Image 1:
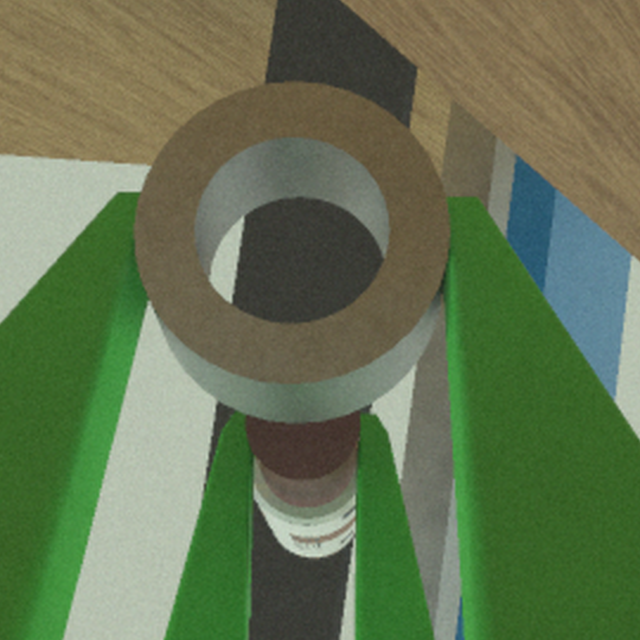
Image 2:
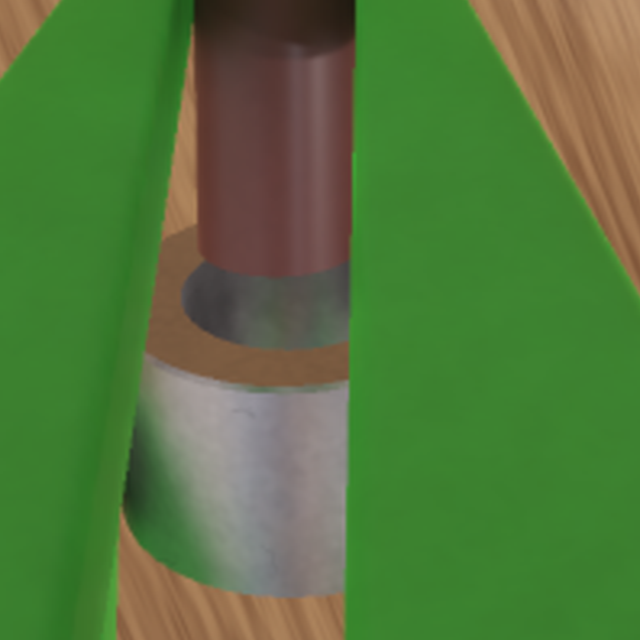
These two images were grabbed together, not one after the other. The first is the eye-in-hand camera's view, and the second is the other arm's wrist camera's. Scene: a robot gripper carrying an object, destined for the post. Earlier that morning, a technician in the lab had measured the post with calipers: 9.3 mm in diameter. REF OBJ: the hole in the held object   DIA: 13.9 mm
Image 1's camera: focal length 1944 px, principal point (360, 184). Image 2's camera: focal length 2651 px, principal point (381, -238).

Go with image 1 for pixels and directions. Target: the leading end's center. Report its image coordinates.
(298, 281)
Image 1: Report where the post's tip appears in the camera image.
(302, 422)
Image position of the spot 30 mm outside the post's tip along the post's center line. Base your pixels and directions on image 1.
(296, 373)
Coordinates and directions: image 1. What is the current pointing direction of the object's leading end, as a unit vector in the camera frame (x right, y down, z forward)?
[0.00, 0.31, 0.95]
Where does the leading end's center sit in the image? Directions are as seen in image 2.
(293, 290)
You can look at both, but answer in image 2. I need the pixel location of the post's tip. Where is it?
(278, 243)
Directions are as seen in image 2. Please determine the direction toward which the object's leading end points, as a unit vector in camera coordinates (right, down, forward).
[-0.02, -0.95, -0.32]
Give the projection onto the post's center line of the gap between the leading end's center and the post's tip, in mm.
7.6 mm
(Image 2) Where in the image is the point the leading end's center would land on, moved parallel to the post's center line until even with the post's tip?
(292, 175)
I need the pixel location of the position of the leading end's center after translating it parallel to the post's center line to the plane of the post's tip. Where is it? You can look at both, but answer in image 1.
(300, 298)
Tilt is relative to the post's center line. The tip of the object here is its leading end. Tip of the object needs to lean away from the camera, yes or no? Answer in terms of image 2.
Yes
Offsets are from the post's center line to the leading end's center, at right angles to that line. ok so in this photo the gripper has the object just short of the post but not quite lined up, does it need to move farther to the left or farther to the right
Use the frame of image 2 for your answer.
farther to the left
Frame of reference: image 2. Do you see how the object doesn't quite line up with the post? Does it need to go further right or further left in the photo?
It needs to go further left.
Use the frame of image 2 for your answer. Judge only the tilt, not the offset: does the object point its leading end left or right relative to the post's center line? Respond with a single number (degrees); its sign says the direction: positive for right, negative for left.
-1
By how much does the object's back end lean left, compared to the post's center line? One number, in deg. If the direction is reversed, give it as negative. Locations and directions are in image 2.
-1
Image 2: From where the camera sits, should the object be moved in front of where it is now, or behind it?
in front
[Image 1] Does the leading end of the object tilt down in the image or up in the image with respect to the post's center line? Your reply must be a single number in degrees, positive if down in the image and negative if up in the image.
5
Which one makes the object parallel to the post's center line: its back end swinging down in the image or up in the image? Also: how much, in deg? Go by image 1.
down, 5°
